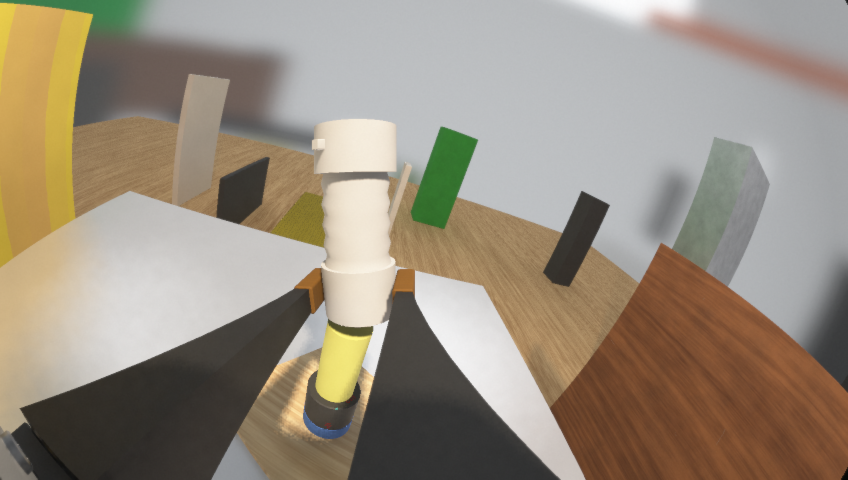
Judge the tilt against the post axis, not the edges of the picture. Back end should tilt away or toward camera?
toward
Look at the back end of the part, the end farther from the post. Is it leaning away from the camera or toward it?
Away
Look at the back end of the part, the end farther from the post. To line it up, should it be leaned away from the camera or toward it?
Toward it
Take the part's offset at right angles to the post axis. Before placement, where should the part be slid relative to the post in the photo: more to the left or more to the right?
It should be slid more to the left.
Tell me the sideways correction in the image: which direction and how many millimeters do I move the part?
Left, 2.6 mm
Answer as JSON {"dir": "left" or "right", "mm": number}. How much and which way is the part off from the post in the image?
{"dir": "right", "mm": 2.6}
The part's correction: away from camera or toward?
Toward the camera.
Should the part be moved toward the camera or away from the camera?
toward the camera
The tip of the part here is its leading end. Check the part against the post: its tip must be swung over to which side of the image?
Left
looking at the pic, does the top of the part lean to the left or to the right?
left
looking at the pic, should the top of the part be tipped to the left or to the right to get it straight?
right
